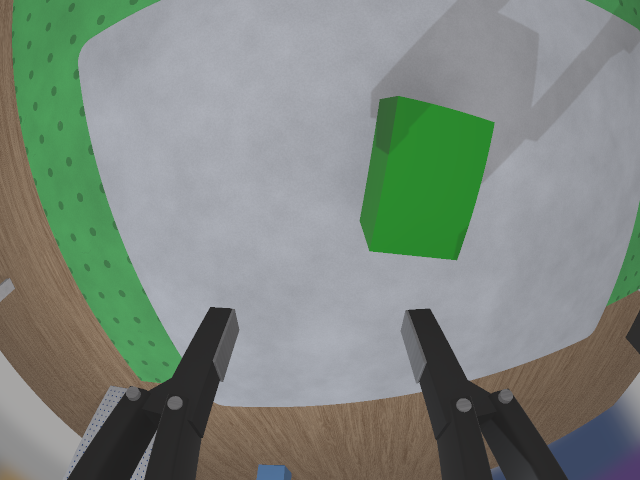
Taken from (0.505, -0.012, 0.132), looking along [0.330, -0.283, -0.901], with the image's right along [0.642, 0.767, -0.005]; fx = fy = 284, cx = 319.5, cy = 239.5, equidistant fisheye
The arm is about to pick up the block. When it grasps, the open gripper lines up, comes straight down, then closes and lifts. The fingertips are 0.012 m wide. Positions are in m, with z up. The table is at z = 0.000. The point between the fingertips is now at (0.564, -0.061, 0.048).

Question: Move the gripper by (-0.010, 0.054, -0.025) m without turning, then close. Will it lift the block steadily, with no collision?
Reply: Yes.

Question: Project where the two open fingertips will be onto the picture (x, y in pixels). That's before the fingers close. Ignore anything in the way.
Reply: (322, 197) and (473, 202)
